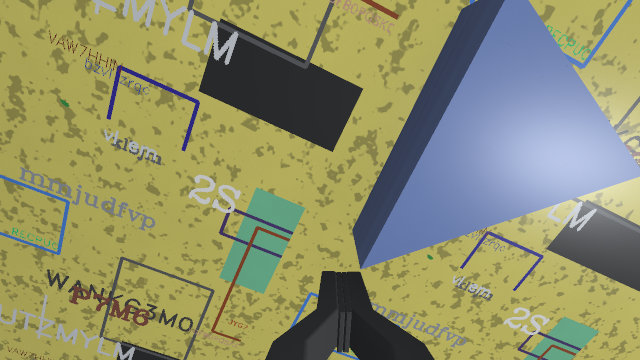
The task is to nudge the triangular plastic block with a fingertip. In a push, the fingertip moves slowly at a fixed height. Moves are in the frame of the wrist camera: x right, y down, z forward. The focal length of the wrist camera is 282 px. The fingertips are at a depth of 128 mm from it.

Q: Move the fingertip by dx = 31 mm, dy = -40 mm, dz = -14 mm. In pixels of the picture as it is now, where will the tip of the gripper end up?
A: (419, 204)

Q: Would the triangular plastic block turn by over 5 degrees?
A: Yes

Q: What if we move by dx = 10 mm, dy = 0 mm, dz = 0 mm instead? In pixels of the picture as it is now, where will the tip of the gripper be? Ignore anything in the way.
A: (362, 289)

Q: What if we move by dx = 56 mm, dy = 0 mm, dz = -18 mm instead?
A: (489, 308)
